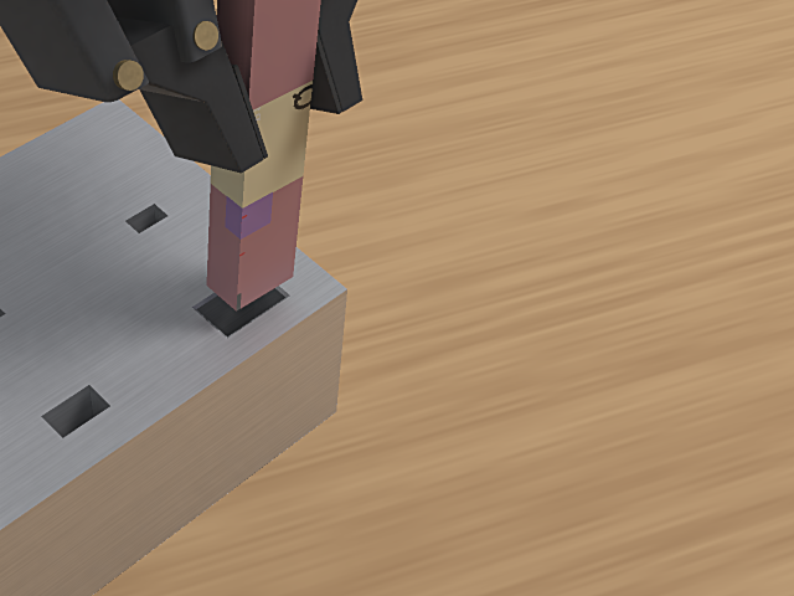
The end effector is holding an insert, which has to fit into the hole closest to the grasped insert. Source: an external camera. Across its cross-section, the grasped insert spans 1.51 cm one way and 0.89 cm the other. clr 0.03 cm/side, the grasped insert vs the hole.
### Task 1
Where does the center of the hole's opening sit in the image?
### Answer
(241, 301)
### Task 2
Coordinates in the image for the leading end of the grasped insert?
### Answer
(250, 281)
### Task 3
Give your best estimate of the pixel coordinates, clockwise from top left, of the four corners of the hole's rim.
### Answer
(196, 307), (255, 268), (286, 295), (227, 335)
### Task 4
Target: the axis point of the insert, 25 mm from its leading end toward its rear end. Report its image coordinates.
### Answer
(256, 187)
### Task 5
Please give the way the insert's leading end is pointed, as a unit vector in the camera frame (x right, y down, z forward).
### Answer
[-0.13, 0.69, 0.71]
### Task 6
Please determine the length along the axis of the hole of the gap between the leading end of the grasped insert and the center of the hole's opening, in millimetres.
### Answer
4.5
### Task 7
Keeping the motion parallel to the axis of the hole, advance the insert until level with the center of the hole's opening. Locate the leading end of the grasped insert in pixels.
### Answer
(250, 295)
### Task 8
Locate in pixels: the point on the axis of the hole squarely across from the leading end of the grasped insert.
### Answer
(241, 286)
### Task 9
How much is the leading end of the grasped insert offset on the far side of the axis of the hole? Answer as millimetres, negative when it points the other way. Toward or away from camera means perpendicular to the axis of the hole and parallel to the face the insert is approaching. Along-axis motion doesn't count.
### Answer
1.5
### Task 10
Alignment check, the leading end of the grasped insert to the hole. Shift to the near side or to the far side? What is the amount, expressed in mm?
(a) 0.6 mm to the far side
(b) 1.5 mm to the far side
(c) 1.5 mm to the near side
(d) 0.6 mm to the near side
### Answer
c
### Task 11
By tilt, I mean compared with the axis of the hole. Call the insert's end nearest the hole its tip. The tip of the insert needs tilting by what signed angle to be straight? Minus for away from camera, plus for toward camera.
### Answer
-4°
